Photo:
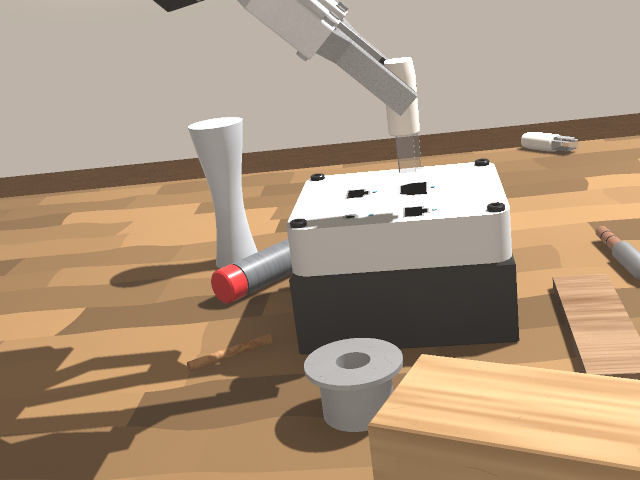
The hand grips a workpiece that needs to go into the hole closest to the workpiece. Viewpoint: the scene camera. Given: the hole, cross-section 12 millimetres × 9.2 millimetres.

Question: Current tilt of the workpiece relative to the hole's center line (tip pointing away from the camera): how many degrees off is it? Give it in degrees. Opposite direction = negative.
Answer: 1
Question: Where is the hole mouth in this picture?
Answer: (413, 211)
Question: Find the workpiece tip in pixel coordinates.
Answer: (407, 168)
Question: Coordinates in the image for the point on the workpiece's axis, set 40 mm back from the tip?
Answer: (398, 67)
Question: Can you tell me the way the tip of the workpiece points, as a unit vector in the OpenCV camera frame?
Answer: [0.12, 0.93, 0.34]
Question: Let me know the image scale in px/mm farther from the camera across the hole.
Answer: 0.8
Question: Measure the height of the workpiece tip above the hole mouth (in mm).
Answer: 18 mm
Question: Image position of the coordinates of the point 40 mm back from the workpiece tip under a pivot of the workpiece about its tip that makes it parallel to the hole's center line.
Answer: (398, 67)
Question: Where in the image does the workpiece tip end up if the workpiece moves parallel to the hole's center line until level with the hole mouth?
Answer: (411, 211)
